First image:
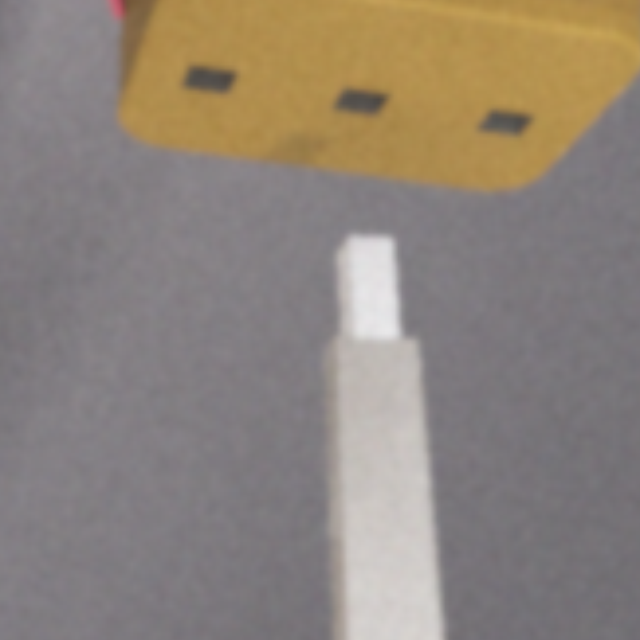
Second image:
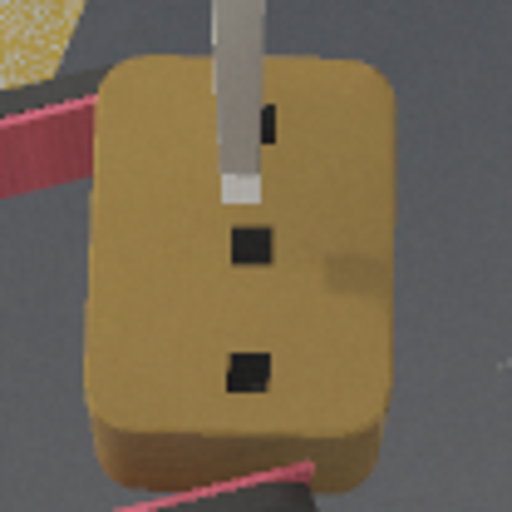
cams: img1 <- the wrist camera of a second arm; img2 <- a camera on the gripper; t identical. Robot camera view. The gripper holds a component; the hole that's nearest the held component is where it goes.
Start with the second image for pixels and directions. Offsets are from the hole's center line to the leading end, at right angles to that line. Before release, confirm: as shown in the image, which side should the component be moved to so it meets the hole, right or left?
Right
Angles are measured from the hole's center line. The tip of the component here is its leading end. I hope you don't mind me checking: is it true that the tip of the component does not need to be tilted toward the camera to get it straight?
Yes
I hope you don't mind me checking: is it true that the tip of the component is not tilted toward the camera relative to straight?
No
